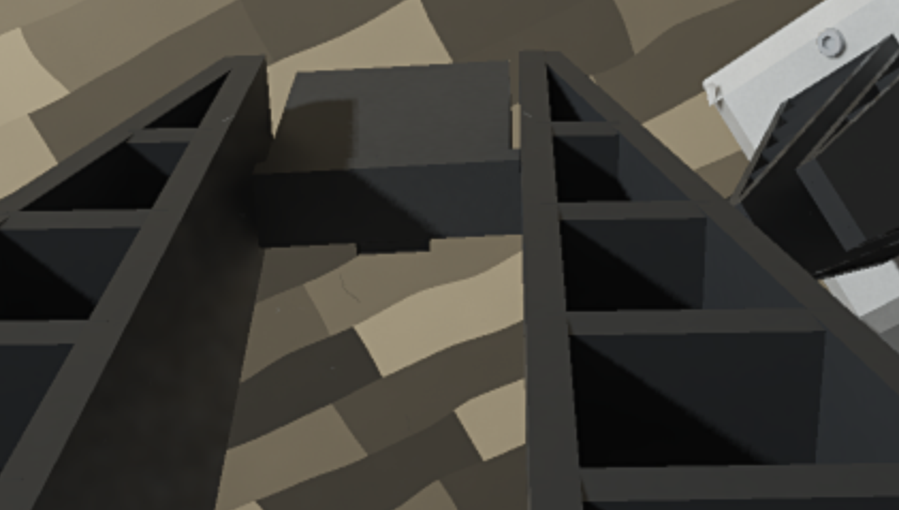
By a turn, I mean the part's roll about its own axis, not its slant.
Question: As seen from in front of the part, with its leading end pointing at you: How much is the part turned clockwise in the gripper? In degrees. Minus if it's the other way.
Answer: 2

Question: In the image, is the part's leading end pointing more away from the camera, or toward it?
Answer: Away

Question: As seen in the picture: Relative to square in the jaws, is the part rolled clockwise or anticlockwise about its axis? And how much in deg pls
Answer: Anticlockwise, 2°

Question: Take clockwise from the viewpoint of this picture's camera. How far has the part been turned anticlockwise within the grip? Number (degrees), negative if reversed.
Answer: 2

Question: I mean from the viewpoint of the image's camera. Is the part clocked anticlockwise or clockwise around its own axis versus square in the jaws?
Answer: Anticlockwise
